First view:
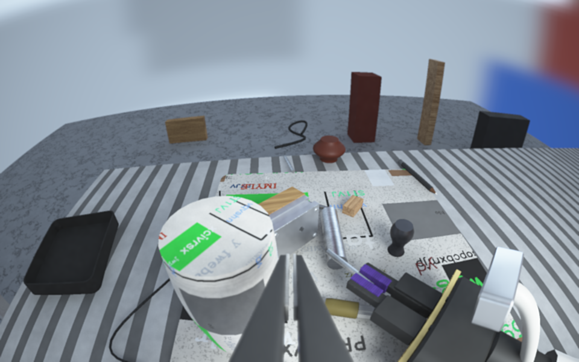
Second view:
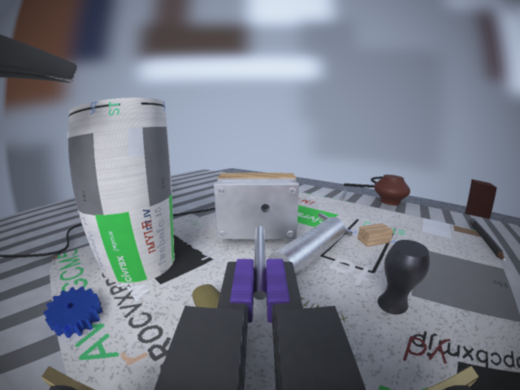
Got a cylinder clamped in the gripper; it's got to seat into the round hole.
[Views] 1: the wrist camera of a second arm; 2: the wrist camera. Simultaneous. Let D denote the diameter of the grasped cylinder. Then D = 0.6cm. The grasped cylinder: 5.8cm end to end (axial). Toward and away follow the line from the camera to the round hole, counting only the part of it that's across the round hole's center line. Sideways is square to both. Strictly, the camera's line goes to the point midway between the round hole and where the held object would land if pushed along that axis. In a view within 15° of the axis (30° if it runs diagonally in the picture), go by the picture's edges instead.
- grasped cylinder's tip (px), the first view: (327,251)
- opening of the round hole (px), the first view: (301,229)
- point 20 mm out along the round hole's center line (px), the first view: (315,238)
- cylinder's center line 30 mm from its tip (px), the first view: (350,268)
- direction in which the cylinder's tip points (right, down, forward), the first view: [-0.68, -0.46, 0.57]
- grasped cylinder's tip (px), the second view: (260,230)
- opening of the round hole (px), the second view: (265,208)
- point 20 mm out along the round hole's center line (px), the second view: (266,217)
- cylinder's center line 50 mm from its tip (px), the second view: (259,283)
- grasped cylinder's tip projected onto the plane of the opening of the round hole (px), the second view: (260,209)
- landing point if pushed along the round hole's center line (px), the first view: (298,231)
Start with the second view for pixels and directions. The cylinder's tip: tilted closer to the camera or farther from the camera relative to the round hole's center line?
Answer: closer
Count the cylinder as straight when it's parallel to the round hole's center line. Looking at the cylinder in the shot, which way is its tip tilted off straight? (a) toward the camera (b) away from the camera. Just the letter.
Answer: a
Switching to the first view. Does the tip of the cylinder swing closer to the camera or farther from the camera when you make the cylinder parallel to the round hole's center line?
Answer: farther
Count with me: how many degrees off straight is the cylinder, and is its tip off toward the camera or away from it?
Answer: 5 degrees, toward the camera.
